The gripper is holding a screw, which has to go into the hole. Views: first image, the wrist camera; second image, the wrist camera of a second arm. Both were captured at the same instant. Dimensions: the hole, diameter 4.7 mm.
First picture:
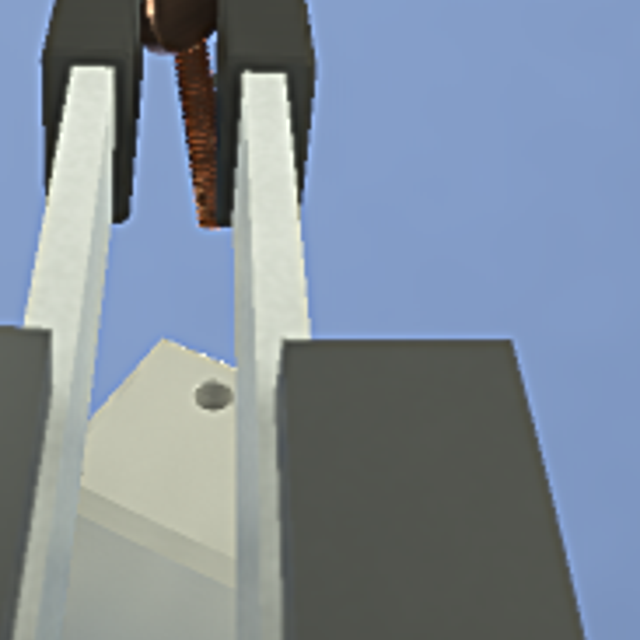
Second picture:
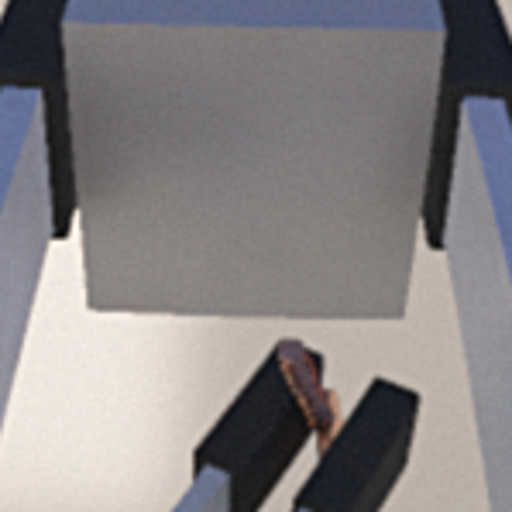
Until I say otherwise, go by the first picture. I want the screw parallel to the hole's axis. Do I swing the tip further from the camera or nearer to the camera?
further

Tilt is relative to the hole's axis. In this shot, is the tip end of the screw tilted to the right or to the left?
It's tilted to the right.

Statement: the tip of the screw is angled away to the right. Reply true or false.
true
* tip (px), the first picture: [216, 222]
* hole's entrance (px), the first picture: [213, 395]
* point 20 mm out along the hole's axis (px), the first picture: [224, 271]
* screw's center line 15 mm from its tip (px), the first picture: [196, 90]
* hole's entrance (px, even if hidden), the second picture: [292, 195]
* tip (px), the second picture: [291, 349]
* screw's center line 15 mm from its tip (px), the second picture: [315, 404]
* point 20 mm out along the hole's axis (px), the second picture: [285, 310]
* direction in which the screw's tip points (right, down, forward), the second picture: [-0.32, -0.75, -0.57]
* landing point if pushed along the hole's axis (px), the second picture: [301, 199]
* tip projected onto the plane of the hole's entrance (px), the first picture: [202, 395]

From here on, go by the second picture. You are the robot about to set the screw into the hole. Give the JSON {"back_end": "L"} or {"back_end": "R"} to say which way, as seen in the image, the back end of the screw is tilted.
{"back_end": "R"}

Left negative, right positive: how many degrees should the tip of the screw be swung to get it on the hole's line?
16°
